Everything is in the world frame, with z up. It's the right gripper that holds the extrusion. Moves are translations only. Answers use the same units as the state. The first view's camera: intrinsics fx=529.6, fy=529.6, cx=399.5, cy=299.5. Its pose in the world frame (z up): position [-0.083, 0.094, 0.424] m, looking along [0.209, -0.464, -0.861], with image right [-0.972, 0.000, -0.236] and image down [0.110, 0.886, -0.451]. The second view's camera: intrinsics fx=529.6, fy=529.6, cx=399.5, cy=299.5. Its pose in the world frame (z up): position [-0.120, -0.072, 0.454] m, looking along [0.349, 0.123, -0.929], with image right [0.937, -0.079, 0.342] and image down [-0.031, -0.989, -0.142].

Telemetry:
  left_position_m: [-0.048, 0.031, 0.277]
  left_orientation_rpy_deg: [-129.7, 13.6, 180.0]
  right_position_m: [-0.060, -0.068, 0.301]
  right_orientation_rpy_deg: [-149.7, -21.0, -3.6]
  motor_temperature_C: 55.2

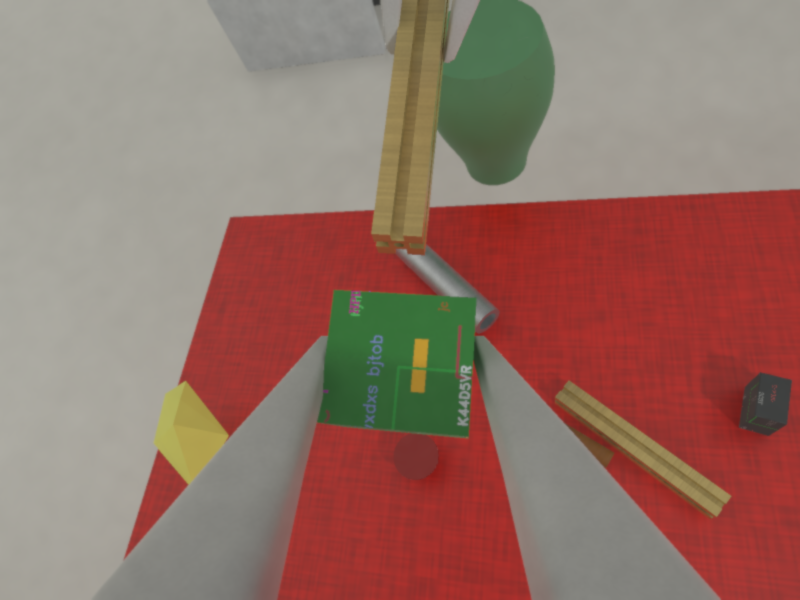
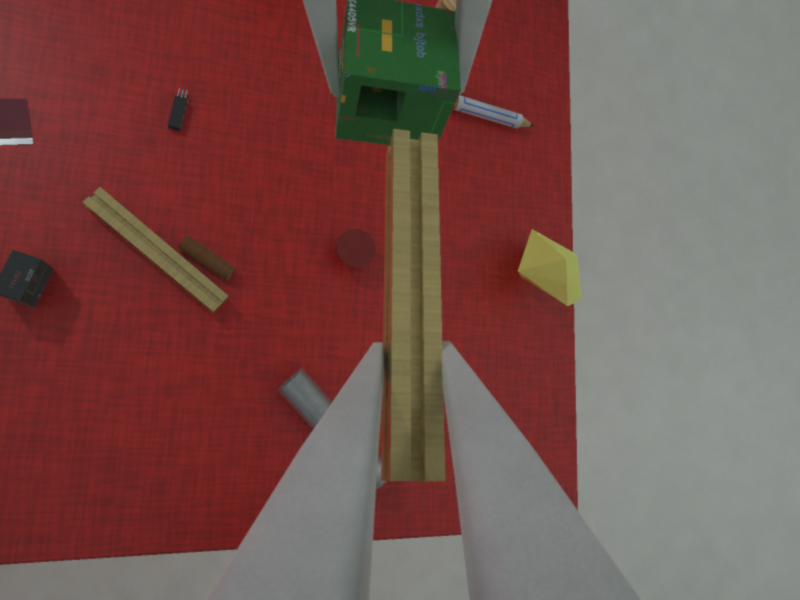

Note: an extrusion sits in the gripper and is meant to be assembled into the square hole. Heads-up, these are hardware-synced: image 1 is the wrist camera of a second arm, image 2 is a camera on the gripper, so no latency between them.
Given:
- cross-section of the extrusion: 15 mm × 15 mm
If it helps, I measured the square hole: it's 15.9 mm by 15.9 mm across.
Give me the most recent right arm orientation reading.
[-149.7, -21.0, -3.6]
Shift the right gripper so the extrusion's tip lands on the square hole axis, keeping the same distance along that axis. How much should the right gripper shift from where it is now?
[-0.010, 0.001, -0.004]
